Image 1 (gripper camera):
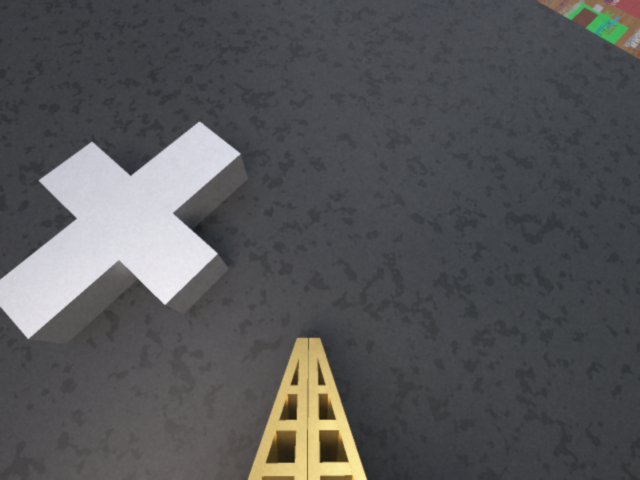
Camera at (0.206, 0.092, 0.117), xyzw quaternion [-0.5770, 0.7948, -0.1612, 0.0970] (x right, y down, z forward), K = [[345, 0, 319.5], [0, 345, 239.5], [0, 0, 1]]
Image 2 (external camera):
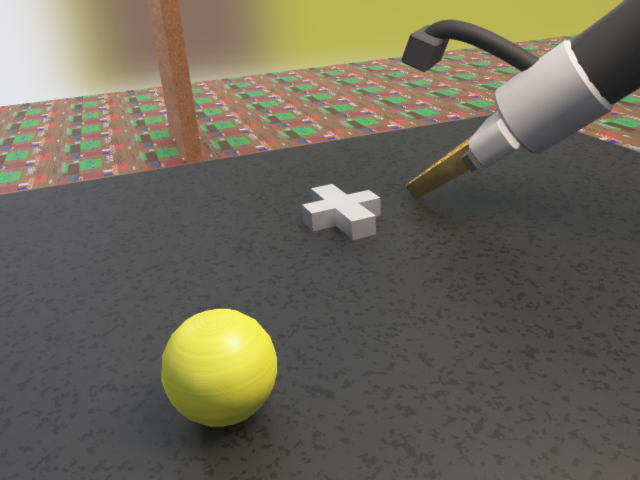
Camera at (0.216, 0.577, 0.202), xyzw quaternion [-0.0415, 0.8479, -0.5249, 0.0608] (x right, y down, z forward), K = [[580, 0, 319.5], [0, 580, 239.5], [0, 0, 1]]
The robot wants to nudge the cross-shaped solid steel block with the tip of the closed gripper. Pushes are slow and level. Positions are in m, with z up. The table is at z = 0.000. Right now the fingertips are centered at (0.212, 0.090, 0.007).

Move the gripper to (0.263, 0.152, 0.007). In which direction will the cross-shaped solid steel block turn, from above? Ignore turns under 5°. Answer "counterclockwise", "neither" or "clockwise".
clockwise

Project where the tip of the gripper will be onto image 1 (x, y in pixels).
(80, 262)

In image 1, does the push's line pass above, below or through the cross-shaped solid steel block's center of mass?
Below it

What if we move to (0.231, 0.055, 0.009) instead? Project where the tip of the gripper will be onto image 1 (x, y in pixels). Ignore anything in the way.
(392, 261)
